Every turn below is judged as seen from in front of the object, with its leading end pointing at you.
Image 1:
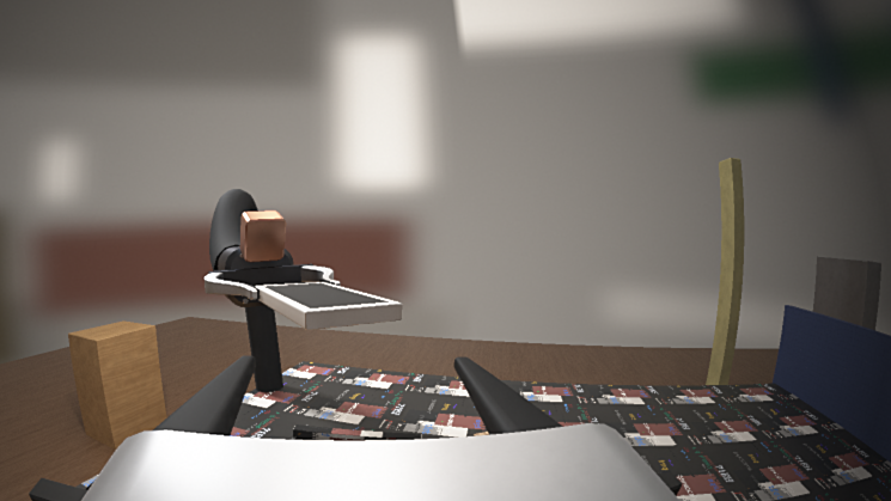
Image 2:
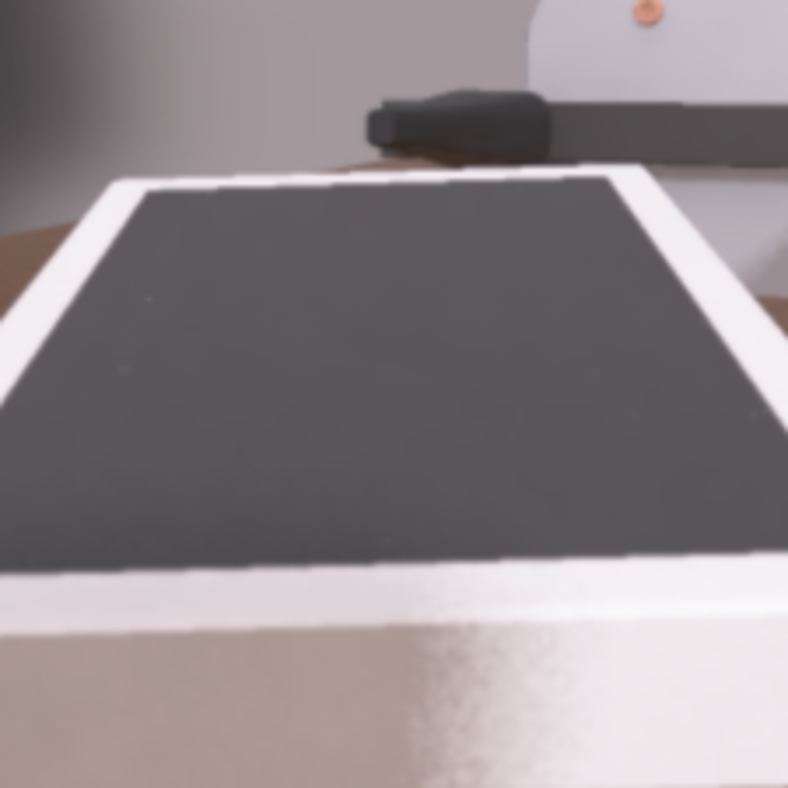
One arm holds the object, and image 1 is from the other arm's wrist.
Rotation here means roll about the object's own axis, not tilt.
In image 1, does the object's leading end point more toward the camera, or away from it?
Toward

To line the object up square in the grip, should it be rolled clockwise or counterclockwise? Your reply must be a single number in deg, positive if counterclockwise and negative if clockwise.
2
